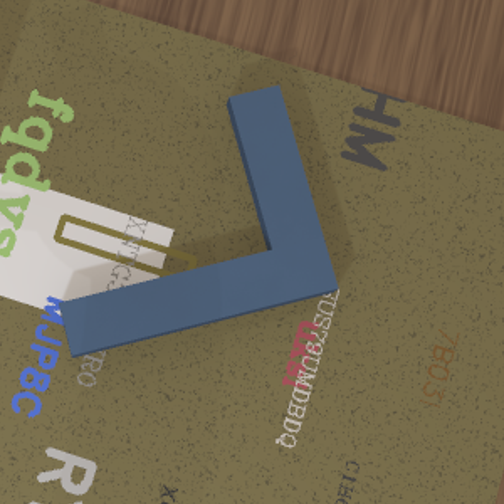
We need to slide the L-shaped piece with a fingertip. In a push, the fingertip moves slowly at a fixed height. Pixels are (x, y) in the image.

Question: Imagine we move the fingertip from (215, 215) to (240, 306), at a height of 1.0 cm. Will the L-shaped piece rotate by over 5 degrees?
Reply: No.

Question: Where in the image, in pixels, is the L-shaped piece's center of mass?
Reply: (226, 249)

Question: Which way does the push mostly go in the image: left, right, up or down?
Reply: down
